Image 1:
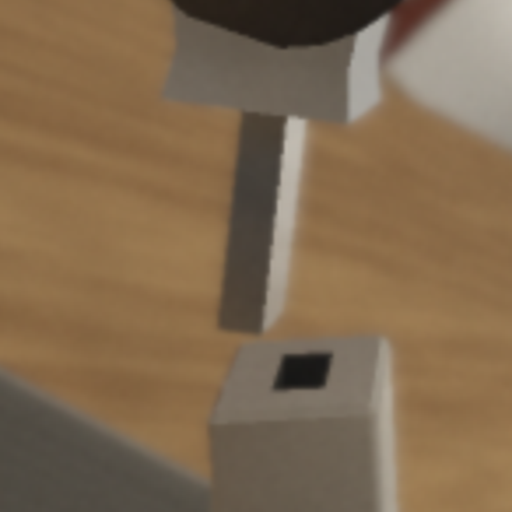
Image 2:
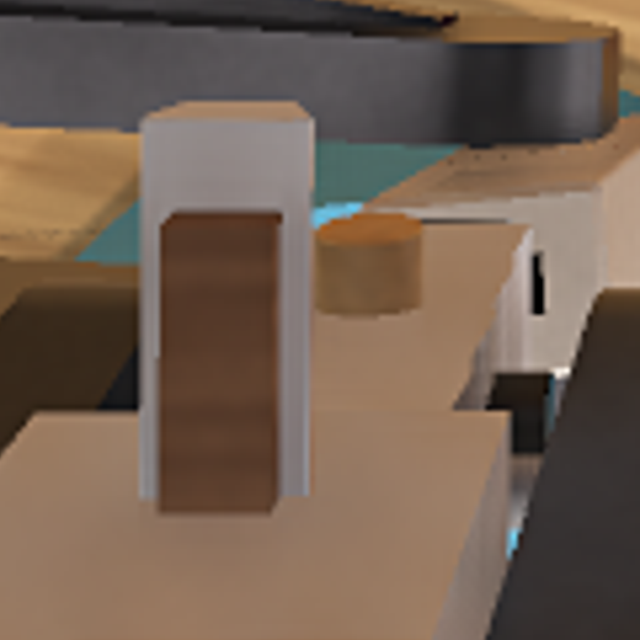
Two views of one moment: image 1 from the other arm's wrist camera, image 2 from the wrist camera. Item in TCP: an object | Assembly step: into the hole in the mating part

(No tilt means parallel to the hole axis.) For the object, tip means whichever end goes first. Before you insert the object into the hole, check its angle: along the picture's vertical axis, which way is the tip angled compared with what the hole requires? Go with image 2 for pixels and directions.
Up
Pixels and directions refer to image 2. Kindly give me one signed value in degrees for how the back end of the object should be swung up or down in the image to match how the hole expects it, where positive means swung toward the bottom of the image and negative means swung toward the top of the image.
-9°
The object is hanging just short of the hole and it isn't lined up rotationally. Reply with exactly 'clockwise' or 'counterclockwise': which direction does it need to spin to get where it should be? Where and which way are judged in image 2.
counterclockwise
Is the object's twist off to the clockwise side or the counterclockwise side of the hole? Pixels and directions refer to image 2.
clockwise
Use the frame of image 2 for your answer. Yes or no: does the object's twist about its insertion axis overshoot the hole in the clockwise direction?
Yes
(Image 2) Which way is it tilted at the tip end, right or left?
left
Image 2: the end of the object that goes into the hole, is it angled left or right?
left
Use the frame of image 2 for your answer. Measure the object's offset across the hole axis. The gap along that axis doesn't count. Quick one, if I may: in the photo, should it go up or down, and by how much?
Down, 2.2 mm
